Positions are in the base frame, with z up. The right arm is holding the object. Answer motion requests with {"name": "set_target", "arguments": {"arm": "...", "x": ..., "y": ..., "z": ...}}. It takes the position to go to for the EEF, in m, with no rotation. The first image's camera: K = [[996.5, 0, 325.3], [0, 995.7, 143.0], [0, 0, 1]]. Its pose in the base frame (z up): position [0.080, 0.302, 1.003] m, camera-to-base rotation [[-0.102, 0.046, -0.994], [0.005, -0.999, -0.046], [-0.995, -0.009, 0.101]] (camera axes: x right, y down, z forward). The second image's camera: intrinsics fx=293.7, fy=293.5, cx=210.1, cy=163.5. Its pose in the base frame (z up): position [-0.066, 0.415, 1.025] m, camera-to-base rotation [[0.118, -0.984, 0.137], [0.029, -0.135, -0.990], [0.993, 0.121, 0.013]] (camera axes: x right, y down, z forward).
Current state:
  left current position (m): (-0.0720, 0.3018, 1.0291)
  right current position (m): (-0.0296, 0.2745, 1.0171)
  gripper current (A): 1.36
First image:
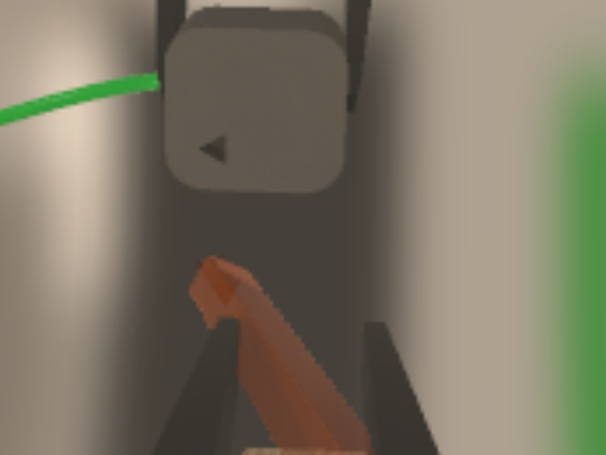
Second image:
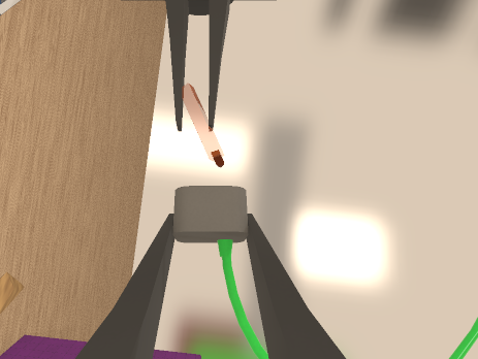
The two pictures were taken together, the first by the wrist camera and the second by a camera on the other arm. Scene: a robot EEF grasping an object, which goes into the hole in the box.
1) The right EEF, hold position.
{"name": "set_target", "arguments": {"arm": "right", "x": -0.0296, "y": 0.2745, "z": 1.0171}}

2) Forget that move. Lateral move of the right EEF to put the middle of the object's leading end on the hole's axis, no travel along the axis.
{"name": "set_target", "arguments": {"arm": "right", "x": -0.0270, "y": 0.2835, "z": 1.0173}}
